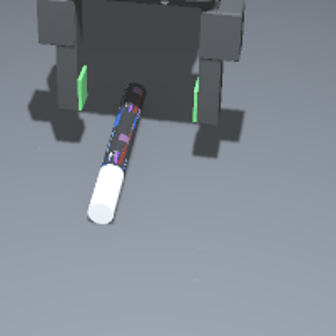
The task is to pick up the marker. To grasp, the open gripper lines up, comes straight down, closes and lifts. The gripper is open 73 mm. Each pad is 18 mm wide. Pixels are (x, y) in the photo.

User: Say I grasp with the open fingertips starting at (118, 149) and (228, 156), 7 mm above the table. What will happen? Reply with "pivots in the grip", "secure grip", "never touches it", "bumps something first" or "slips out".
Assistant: bumps something first
